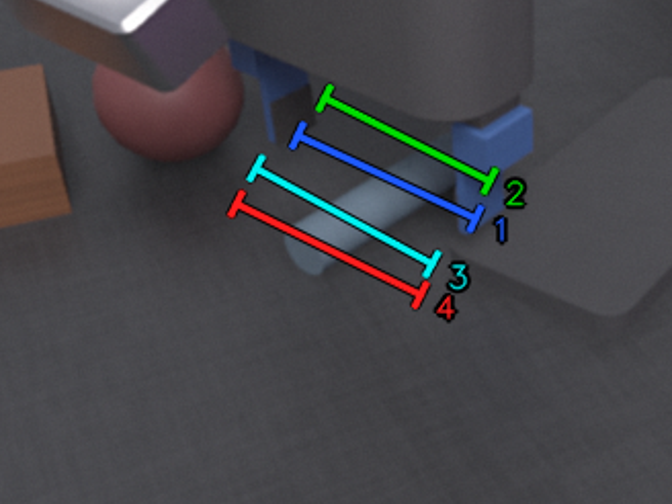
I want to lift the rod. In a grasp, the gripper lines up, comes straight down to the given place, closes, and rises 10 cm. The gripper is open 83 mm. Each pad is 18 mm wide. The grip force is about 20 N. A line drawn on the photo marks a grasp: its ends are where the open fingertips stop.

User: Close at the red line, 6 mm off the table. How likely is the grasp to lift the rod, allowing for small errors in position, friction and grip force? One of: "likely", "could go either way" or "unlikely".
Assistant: likely
